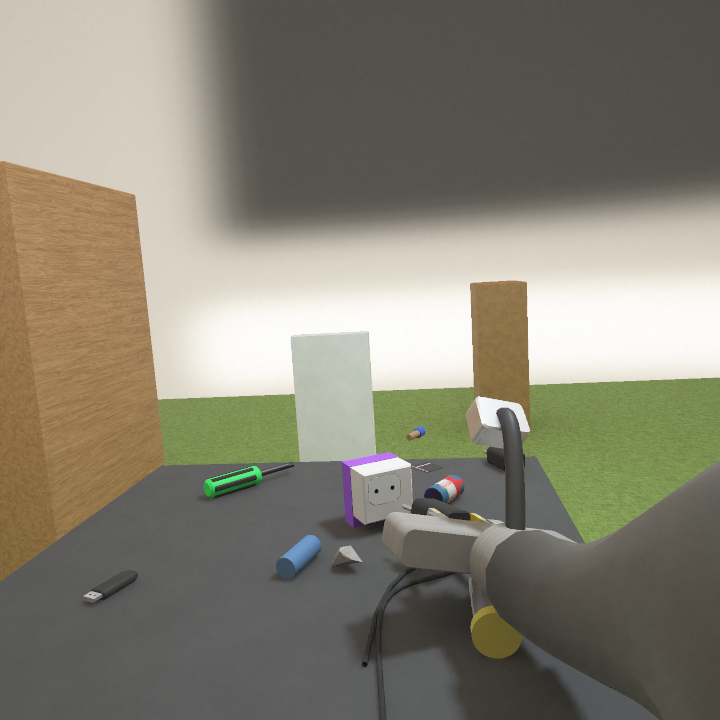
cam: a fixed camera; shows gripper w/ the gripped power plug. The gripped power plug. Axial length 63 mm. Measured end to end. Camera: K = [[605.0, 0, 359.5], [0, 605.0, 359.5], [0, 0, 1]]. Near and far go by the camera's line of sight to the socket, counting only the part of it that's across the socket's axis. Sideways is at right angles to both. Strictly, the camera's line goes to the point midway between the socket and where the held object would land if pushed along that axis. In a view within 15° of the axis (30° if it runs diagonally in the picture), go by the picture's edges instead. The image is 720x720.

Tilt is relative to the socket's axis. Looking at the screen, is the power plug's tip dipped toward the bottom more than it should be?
Yes
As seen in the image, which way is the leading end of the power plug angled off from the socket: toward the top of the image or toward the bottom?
bottom
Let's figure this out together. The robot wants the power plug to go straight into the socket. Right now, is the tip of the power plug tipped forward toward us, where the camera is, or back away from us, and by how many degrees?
Forward toward us, 9 degrees.
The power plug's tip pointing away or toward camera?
toward
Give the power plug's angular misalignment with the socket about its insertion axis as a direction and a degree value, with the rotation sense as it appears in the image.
clockwise 16 deg
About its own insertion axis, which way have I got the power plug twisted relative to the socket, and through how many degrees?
Clockwise, through 16 degrees.
